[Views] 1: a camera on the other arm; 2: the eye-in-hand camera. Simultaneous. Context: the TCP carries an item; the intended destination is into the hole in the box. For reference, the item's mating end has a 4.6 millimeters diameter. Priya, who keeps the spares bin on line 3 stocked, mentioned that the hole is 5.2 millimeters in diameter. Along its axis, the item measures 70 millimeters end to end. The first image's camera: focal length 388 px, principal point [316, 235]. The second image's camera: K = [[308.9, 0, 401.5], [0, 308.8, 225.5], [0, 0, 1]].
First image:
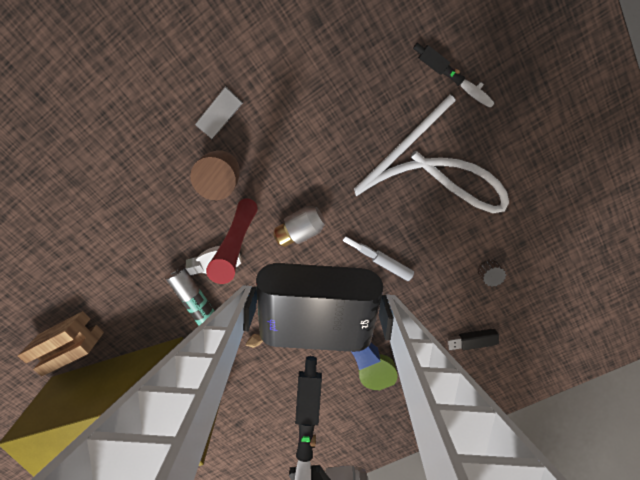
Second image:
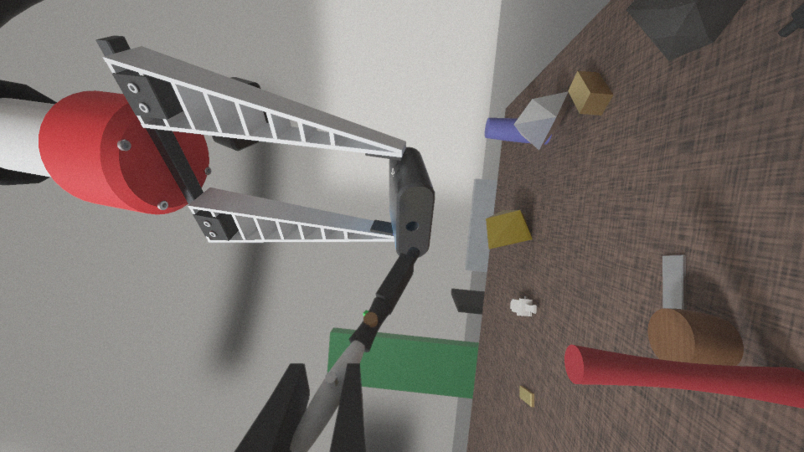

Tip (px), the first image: [311, 358]
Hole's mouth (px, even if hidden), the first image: [315, 336]
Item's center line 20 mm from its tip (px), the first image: [308, 406]
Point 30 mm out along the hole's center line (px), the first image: [312, 379]
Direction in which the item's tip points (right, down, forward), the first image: [0.07, -0.99, -0.11]
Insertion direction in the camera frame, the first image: [0.05, -0.78, -0.63]
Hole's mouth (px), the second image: [412, 226]
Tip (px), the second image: [414, 251]
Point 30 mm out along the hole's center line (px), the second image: [426, 286]
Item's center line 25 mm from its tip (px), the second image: [384, 301]
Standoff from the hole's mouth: 12.7 mm
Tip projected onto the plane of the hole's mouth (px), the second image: [409, 228]
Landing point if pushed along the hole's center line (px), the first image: [312, 338]
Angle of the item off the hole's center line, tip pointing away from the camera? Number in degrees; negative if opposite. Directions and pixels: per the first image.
33
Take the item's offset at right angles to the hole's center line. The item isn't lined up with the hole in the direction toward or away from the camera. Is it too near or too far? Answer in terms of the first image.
Too near
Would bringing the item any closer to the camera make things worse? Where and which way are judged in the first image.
Yes
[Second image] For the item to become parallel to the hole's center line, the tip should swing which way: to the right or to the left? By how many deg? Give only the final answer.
32 deg left
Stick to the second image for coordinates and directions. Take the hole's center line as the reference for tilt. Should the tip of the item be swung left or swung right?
It should be swung left.
